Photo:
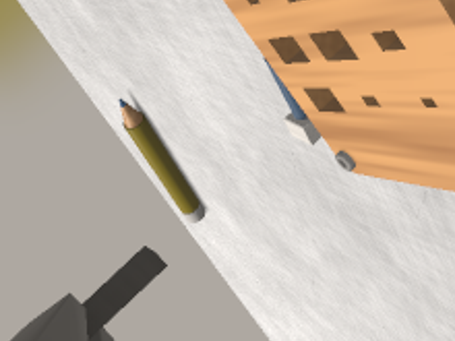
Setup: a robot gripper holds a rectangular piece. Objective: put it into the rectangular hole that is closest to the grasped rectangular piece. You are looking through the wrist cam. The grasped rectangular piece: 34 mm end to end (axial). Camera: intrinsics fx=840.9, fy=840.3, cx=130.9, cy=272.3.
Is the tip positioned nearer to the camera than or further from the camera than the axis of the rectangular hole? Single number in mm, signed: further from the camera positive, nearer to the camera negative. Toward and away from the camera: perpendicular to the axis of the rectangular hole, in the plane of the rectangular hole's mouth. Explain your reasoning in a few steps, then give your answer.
Tip at (156, 255), rectangular hole at (388, 41)
Gap along the axis ≈ 62.0 mm
Pushed straight in, it lands at (388, 40)
Its miss has a component of 0.3 px nearer to the camera
Scale that way ≈ 2.41 px/mm
Offset = 0.3 / 2.41 = 0.1 mm
Answer: -0.1
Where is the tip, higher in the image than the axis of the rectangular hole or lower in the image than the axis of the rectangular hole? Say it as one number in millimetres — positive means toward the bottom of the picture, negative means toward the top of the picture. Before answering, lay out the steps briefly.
Tip at (156, 255), rectangular hole at (388, 41)
Gap along the axis ≈ 62.0 mm
Pushed straight in, it lands at (388, 40)
Its miss has a component of 0.6 px toward the top of the picture
Scale that way ≈ 5.12 px/mm
Offset = 0.6 / 5.12 = 0.1 mm
Answer: -0.1
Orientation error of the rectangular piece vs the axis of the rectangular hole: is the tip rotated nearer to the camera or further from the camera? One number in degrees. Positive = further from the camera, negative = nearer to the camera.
0
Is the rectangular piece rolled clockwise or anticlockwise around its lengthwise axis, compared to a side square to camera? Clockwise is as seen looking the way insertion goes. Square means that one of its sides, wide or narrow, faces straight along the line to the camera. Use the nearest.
Clockwise
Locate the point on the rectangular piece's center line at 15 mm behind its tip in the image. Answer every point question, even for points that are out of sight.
(98, 309)
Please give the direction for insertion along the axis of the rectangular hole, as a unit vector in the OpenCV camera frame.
[0.73, -0.68, 0.06]
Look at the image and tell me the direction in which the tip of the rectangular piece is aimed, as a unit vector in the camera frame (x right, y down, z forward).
[0.73, -0.68, 0.06]
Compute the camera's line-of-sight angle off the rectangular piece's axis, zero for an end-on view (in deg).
85 deg
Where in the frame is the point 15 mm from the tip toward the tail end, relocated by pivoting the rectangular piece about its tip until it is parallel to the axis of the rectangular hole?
(98, 309)
